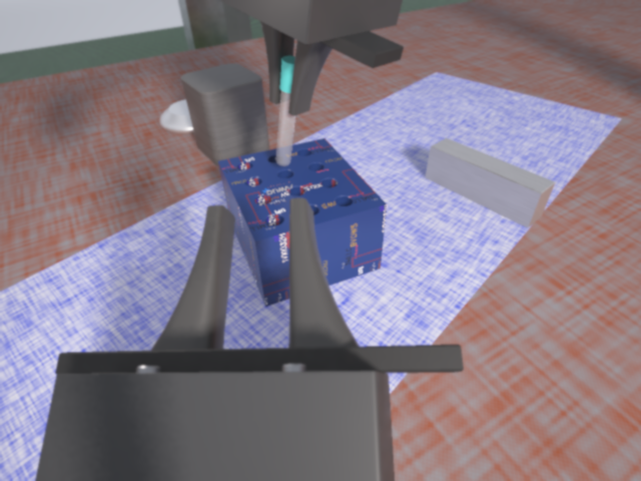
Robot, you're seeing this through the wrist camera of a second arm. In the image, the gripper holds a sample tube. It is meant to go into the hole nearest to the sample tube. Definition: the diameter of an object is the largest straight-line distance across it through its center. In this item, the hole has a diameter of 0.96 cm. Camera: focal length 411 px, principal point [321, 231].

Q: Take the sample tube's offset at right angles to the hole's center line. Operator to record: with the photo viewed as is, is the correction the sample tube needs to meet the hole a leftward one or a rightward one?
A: Rightward
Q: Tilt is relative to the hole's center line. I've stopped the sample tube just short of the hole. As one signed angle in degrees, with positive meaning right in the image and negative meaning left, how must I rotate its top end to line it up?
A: -9°
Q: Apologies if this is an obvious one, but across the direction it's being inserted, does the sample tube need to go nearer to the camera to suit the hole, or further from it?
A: nearer
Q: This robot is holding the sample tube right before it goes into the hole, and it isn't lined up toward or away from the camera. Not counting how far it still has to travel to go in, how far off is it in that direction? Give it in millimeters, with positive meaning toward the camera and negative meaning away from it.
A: -1.7 mm
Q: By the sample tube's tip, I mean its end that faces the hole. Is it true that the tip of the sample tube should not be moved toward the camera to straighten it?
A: No
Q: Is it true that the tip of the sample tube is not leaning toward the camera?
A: Yes
